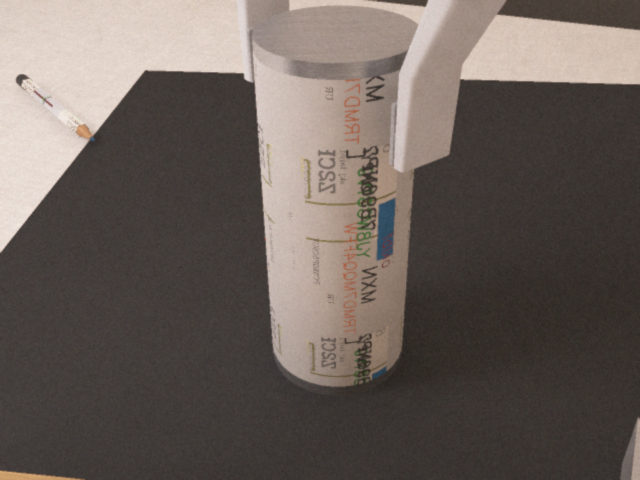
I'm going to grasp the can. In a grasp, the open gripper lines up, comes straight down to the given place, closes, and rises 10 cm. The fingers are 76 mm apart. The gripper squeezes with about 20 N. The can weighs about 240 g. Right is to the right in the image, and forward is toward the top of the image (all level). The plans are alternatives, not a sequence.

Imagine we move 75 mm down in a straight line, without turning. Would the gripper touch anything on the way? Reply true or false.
true

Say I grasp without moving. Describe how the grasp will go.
It's held firmly, and lifts cleanly.

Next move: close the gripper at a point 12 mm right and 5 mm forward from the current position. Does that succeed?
Yes

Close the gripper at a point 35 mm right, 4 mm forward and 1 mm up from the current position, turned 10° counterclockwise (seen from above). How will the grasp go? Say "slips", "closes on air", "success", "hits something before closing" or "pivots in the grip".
hits something before closing

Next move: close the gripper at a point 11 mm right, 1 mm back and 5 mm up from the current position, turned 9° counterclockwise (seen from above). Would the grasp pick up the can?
Yes.

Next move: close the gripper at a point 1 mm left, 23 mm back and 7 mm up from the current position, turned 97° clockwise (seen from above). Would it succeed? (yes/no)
no
